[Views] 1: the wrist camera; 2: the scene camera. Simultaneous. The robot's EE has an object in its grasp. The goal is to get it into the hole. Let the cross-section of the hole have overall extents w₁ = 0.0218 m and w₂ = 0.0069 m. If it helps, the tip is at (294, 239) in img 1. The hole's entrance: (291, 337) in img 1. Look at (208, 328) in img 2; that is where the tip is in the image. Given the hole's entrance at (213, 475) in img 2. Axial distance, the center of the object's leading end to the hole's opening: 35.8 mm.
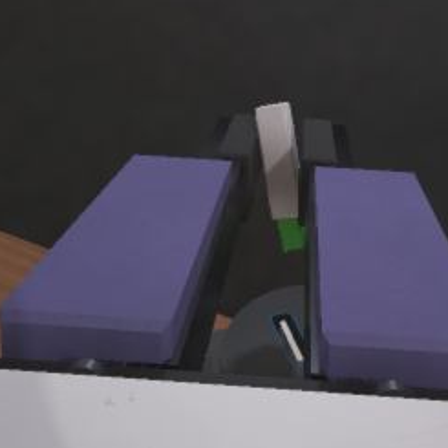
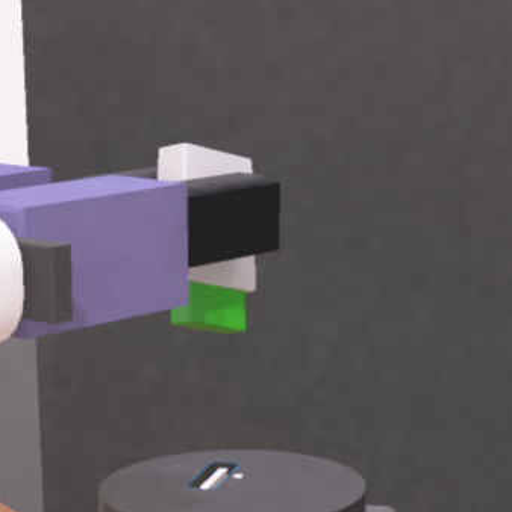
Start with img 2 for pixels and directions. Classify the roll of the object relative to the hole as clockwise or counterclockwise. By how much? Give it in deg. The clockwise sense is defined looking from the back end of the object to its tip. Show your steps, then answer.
Across its tip, its midline runs from (198, 329) to (218, 326)
Matched to the hole, that would run from (196, 328) to (221, 327)
So it's rolled about 22° clockwise
Answer: clockwise, 22°
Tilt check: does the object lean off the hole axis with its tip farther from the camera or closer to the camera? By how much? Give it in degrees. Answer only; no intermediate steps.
closer, 22°
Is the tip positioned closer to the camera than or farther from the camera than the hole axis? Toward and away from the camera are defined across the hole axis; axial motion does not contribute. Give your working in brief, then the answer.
Img 2: tip at (208, 328), hole at (213, 475)
Img 1: tip at (294, 239), hole at (291, 337)
Let g be the gap along the axis, d the offset away from img 2's camera, and s the offset to the right in img 2
s ≈ -0.3 mm
In img 2 it looks 34.7 mm out along the axis: 0.96 g + 0.29 d = 34.7
In img 1 it looks -1.3 mm across the axis (right is positive): -0.66 d + 0.75 s = -1.3
Solving: g = 35.7 mm, d = 1.6 mm
Answer: farther
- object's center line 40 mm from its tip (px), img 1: (273, 110)
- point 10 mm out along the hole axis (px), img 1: (293, 312)
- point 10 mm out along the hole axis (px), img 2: (212, 435)
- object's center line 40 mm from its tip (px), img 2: (205, 160)
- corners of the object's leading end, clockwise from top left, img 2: (169, 324), (189, 321), (247, 331), (227, 334)
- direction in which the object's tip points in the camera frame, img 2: [0.02, 1.00, -0.09]
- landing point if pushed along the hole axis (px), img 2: (212, 473)
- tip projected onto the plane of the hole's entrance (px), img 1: (287, 335)
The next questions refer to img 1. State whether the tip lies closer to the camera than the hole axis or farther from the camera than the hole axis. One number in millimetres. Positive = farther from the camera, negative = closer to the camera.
+1.0
